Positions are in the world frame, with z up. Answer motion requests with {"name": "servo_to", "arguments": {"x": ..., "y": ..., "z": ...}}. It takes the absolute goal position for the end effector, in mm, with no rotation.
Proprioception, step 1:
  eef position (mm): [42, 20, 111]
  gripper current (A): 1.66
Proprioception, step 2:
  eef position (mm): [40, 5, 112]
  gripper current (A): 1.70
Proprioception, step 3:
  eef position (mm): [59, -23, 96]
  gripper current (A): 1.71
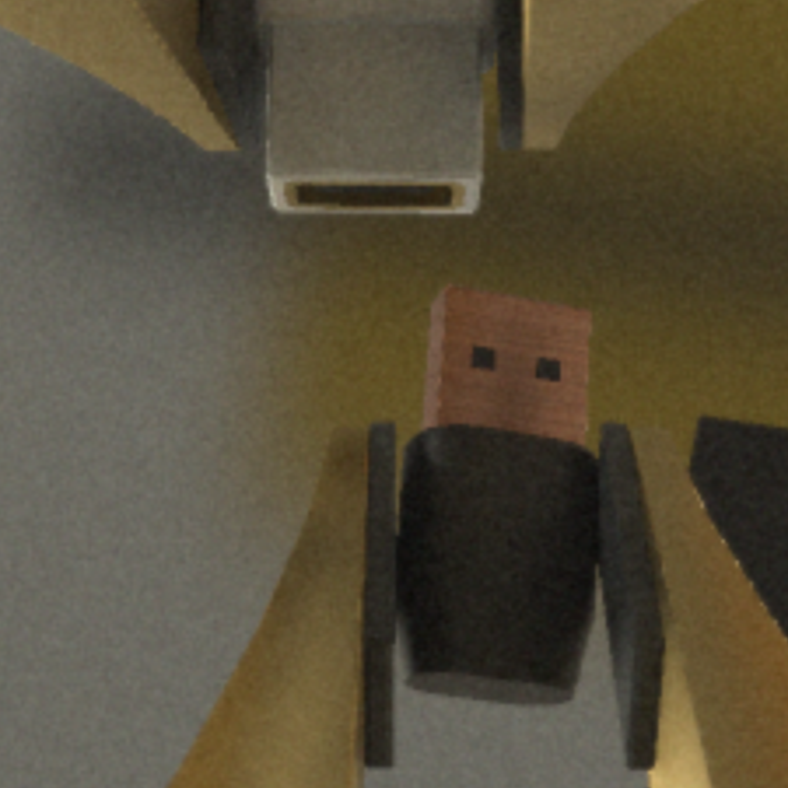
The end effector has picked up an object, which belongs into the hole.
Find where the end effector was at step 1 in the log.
[42, 20, 111]
